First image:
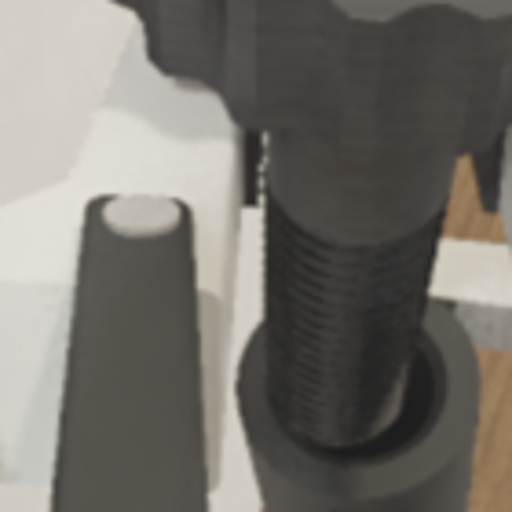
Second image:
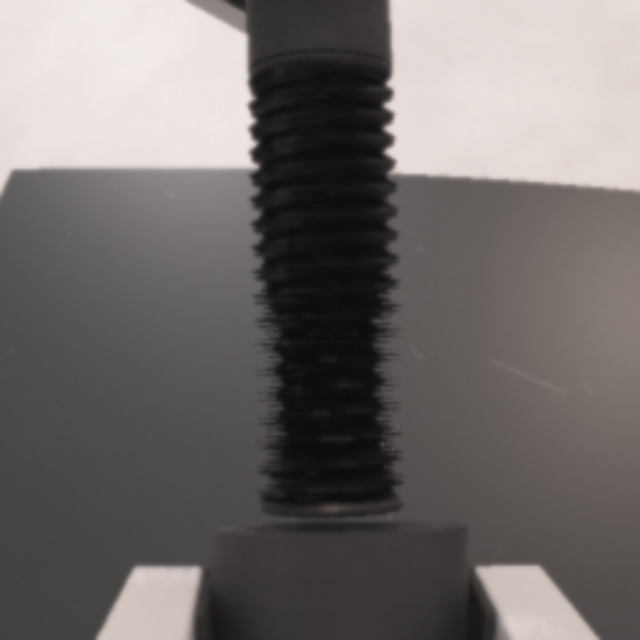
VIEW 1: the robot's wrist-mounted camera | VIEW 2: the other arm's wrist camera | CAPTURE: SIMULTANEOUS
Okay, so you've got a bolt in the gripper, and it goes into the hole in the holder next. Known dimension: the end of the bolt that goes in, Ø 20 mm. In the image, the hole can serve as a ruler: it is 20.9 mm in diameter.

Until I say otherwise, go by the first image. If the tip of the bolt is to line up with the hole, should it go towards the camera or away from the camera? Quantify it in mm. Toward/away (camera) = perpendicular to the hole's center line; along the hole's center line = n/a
0 mm
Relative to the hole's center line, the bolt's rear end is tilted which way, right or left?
right
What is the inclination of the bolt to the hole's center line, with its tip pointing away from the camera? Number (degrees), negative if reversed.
1
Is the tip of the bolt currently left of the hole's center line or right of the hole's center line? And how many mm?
3 mm left
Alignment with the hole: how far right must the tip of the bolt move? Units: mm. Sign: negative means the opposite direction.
3
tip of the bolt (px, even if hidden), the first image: (335, 381)
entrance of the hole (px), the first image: (357, 383)
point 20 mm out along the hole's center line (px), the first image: (353, 320)
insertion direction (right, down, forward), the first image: [0.07, 0.64, 0.76]
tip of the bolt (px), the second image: (331, 509)
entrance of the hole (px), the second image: (338, 526)
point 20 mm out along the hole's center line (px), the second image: (336, 372)
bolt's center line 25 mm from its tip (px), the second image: (327, 319)
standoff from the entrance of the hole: 2 mm
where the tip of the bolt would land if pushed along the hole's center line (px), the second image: (331, 525)
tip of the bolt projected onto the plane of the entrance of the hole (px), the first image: (335, 387)
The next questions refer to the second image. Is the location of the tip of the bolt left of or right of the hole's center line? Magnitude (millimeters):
1 mm left
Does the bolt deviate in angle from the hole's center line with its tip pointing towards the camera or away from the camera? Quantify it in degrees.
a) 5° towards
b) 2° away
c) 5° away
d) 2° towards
c
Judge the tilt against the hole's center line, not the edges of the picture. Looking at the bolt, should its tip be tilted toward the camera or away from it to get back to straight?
toward
